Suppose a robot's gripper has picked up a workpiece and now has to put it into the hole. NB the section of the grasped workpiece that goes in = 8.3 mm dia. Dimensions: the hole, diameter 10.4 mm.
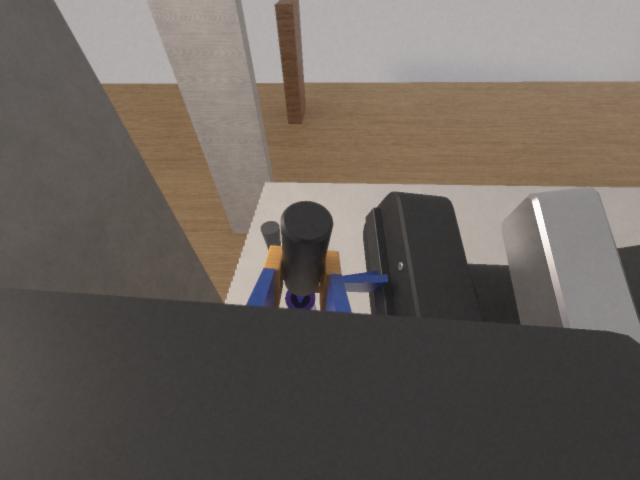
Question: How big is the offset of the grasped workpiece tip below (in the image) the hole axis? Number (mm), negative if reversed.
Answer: 2.2

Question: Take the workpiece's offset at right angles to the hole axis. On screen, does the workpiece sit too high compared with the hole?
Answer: No

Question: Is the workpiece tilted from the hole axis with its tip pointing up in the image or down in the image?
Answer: Down

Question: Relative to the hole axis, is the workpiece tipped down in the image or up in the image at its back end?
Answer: Up

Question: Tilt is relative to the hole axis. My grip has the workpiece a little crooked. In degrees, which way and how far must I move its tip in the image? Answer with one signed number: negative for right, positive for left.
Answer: -3°

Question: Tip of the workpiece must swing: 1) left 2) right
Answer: 2
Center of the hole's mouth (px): [300, 298]
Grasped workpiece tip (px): [300, 301]
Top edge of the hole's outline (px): [300, 288]
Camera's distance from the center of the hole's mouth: 14.4 cm

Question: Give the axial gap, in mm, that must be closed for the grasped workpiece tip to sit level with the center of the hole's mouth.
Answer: Unclear from nearly end-on: probably 0 to 11 mm. A side view would settle it.
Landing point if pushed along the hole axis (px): [300, 302]
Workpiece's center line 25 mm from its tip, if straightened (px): [298, 290]
